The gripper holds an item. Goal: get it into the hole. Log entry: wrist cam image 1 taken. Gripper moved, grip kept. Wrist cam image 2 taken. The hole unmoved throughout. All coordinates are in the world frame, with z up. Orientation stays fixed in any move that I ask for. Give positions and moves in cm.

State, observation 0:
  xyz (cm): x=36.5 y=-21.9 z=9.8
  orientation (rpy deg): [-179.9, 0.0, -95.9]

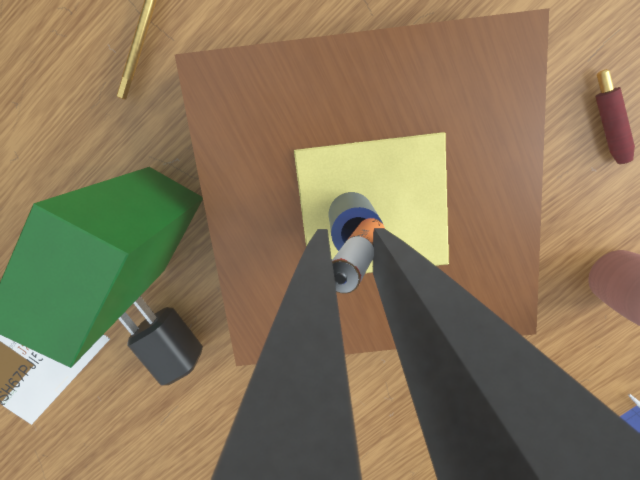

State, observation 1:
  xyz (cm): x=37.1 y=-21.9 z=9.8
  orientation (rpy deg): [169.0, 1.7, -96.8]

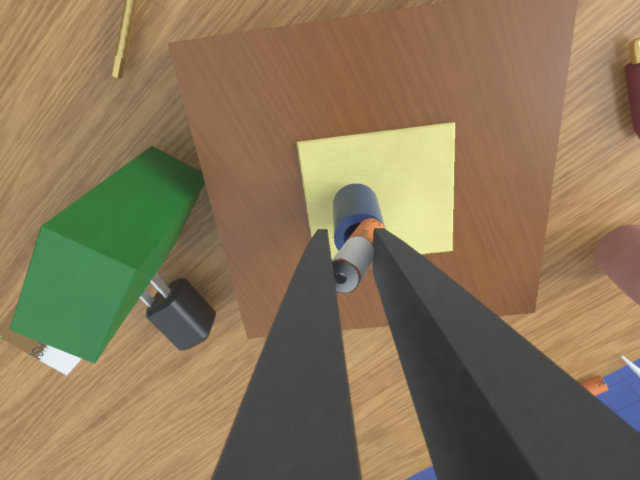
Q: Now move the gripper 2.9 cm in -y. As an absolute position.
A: x=37.1 y=-24.8 z=9.8
